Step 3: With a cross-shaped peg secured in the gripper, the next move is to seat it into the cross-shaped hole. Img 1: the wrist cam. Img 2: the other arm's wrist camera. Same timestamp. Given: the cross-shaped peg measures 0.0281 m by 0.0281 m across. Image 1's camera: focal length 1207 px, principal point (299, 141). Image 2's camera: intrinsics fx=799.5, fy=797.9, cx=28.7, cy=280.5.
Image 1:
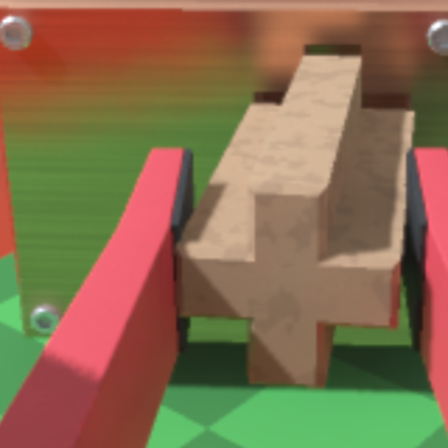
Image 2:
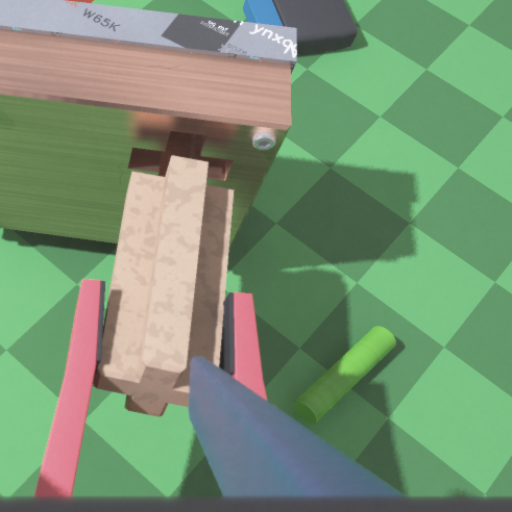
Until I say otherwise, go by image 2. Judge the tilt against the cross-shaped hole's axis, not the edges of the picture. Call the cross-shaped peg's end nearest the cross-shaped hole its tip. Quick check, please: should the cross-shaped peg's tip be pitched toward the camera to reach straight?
Yes
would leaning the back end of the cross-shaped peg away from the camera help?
yes
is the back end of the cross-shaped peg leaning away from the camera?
no
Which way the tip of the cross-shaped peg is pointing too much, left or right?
It points too much to the right.
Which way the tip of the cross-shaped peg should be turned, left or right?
It should be turned to the left.
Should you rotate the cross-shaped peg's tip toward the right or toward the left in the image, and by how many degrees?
Toward the left, 3°
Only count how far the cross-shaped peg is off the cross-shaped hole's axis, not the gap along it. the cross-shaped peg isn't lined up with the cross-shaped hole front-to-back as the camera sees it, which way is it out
forward, toward the camera
